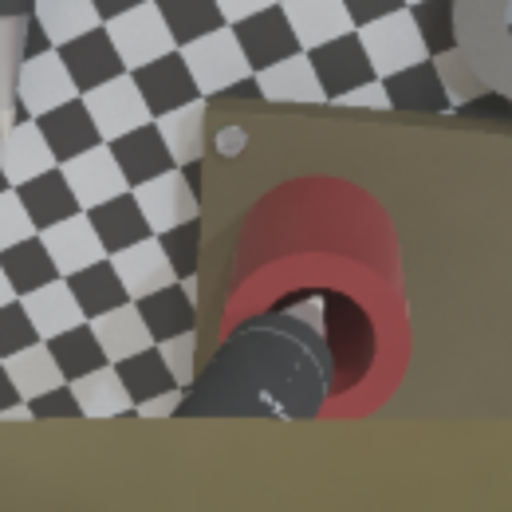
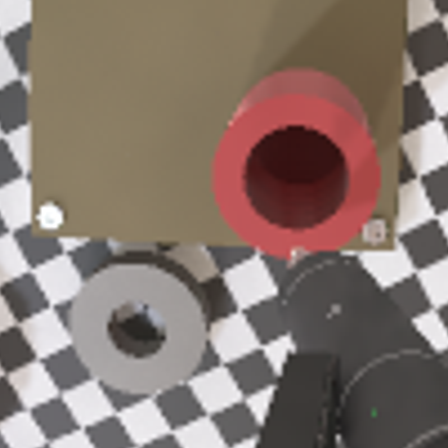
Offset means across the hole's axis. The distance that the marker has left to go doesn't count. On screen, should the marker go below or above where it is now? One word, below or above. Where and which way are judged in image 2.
above
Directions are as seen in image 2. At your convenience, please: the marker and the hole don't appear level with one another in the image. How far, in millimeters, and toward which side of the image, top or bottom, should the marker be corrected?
Toward the top, 11.7 mm
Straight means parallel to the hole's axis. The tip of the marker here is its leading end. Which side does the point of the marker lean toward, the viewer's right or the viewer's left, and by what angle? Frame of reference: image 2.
The viewer's left, 11°
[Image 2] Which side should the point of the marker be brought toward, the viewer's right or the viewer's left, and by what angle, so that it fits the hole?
The viewer's right, 11°
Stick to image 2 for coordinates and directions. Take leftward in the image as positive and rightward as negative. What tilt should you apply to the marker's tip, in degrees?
-11°
